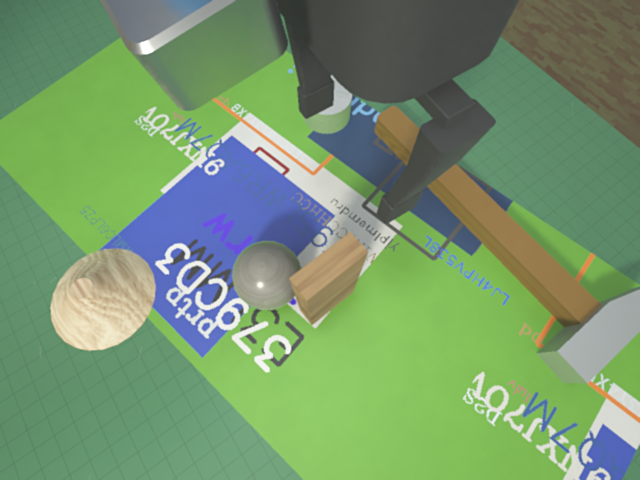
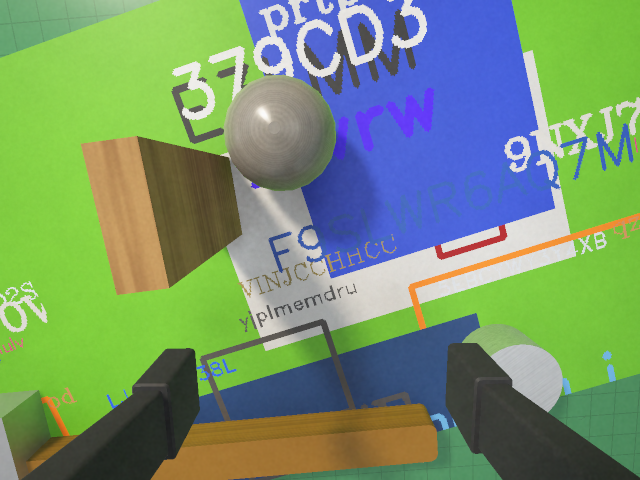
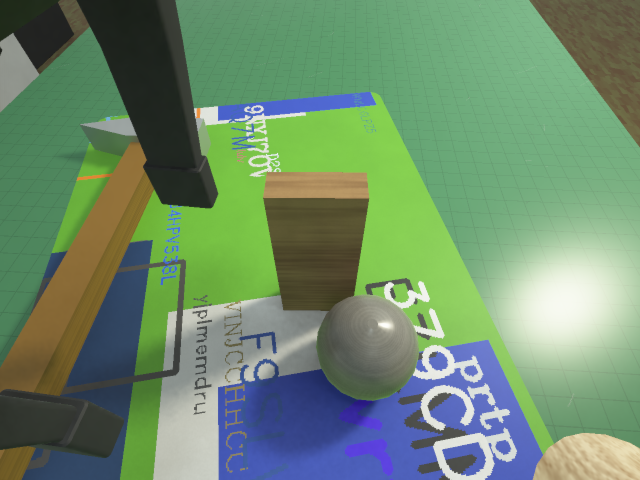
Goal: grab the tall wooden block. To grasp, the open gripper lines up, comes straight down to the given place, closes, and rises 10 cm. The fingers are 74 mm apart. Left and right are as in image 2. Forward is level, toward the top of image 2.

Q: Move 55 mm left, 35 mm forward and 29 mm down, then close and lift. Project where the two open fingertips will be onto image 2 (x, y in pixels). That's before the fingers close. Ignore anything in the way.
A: [64, 246] and [270, 242]

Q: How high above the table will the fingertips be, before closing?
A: 60 mm

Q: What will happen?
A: It's held firmly, and lifts cleanly.

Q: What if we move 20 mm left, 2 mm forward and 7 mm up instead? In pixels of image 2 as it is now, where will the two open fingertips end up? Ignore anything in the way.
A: [118, 386] and [383, 381]

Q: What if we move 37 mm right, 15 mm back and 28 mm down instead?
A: [320, 375] and [512, 371]

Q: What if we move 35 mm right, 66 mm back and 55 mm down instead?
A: [317, 441] and [470, 438]

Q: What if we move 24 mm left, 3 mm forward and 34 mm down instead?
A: [165, 325] and [354, 321]

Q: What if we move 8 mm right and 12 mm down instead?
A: [235, 360] and [459, 356]

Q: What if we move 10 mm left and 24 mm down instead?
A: [193, 343] and [396, 339]
